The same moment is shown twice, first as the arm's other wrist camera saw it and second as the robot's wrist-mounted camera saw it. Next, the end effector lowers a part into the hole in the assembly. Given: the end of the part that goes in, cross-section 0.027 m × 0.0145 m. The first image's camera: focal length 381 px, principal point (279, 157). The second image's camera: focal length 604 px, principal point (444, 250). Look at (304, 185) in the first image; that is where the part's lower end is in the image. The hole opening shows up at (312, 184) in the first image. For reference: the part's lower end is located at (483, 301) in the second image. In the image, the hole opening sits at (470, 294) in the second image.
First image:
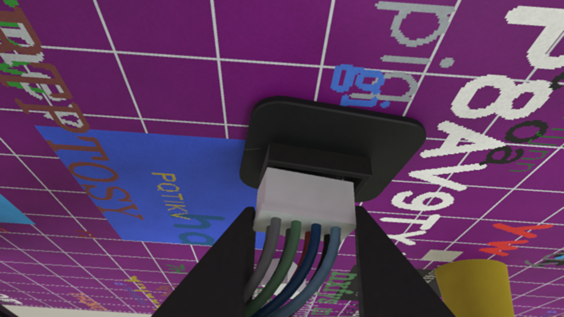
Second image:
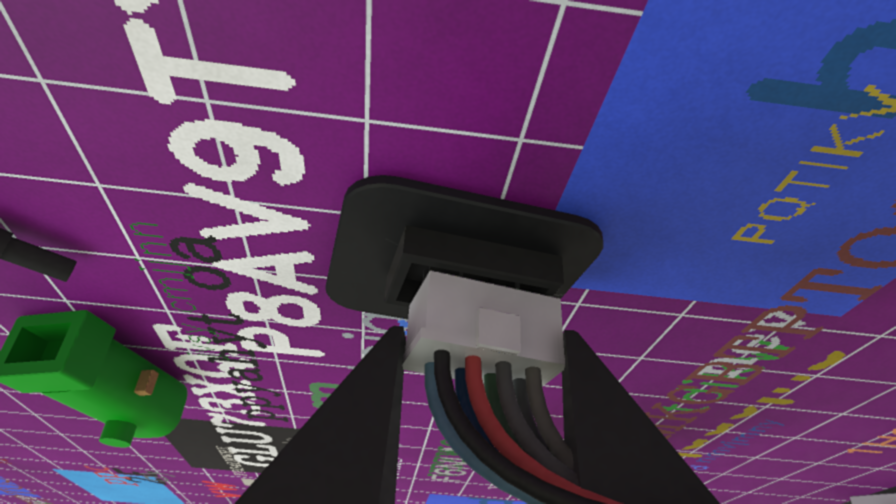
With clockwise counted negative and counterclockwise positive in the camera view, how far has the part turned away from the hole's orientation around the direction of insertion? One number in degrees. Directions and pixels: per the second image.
-3°
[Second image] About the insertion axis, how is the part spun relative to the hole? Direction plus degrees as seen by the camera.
CW 3°
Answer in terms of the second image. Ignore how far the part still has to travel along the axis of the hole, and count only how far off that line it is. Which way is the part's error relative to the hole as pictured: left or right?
Right
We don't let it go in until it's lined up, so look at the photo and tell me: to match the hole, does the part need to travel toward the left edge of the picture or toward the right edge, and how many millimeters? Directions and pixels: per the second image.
Toward the left edge, 2.7 mm
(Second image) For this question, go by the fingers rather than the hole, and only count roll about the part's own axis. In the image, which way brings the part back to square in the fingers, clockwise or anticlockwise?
anticlockwise
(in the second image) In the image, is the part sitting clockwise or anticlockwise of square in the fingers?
clockwise
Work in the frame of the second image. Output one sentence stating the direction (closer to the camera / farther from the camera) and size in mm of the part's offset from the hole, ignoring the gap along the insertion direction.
The part is 0.9 mm farther from the camera.
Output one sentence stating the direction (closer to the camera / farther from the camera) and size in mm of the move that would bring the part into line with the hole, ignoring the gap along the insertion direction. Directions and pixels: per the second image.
Move it 0.9 mm closer to the camera.
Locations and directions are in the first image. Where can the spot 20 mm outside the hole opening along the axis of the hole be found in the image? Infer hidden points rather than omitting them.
(312, 244)
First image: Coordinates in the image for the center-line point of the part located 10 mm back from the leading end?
(303, 214)
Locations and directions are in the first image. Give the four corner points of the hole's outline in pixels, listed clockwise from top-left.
(274, 165), (363, 178), (346, 201), (266, 190)
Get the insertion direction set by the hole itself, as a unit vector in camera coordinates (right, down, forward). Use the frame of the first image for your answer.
[0.05, -0.82, 0.56]
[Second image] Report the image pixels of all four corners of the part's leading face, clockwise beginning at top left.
(430, 269), (560, 297), (529, 328), (409, 304)
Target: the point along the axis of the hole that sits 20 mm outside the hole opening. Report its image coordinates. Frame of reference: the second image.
(467, 389)
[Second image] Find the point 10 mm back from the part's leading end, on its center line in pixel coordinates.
(482, 346)
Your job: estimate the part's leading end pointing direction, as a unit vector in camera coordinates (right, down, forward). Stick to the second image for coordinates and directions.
[0.05, -0.82, 0.56]
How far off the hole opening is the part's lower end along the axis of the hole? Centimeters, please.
0.09 cm
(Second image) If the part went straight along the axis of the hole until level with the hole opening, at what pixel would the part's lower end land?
(483, 297)
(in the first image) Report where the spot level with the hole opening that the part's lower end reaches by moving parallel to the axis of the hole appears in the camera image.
(304, 183)
